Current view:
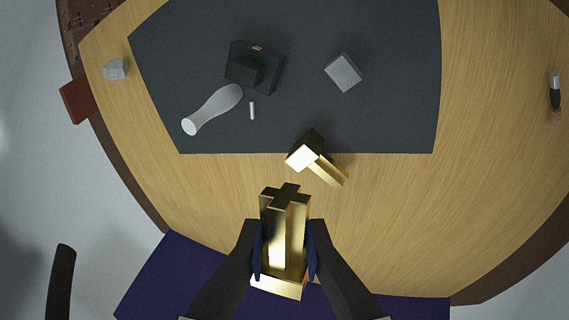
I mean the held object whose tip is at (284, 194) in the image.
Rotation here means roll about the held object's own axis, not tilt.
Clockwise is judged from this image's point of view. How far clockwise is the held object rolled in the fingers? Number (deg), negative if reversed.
20
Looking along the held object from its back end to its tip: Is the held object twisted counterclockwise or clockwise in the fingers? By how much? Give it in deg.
20° counterclockwise
